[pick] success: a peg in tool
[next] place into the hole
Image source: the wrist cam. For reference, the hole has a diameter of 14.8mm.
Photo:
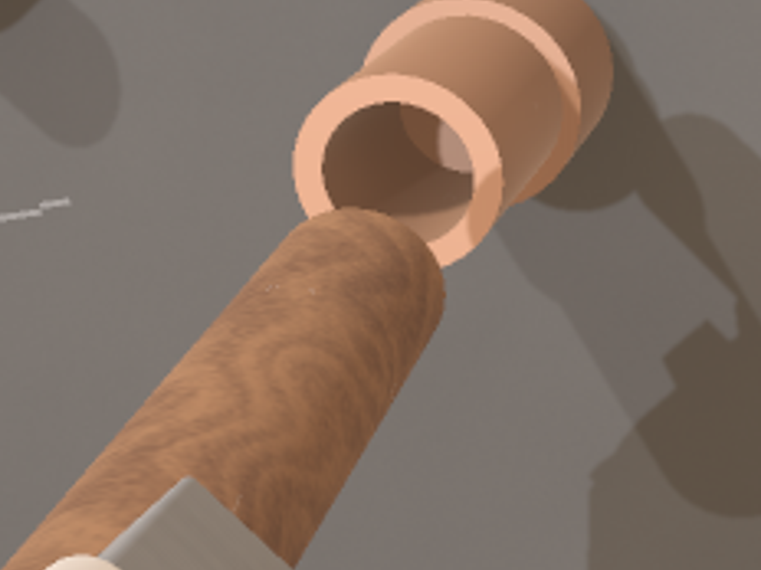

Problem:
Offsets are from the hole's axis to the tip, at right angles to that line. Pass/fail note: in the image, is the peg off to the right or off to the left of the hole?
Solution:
Off to the right
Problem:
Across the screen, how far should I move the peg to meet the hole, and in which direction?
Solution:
7 mm to the left
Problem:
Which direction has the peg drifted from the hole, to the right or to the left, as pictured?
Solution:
It has drifted to the right.
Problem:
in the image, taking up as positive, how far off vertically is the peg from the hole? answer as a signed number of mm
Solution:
+1 mm
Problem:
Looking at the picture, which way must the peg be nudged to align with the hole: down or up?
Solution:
Down
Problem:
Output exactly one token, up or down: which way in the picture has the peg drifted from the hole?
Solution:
up
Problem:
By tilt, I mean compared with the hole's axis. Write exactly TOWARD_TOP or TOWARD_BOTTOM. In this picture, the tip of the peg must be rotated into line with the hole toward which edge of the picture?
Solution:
TOWARD_BOTTOM
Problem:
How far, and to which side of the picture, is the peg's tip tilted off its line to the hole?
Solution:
2° to the left
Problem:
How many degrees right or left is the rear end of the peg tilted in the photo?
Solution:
2° right.
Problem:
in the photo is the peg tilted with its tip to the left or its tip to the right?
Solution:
left
